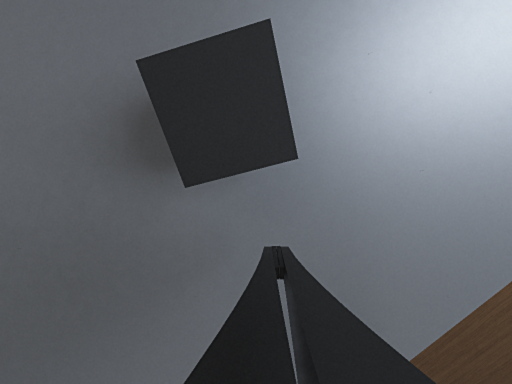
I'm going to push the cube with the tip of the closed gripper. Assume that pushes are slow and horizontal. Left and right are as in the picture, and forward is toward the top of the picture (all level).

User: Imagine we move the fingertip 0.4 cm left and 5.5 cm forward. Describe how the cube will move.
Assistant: It slides, and turns counterclockwise by about 10° (seen from above).

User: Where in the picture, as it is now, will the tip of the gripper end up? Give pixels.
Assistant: [270, 146]

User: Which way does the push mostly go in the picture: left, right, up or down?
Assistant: up

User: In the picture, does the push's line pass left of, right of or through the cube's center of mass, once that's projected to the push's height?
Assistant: Right of it
